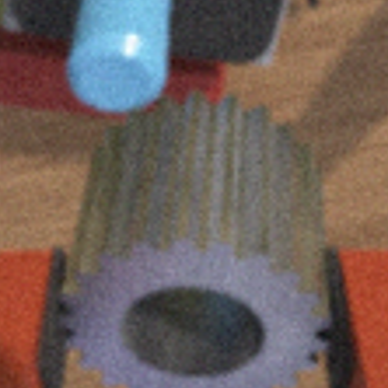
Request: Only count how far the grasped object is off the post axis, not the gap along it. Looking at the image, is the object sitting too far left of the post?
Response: No
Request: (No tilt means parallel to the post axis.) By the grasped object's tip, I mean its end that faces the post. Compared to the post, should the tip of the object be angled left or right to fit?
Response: Left.
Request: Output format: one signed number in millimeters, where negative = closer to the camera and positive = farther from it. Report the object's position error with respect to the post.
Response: 6
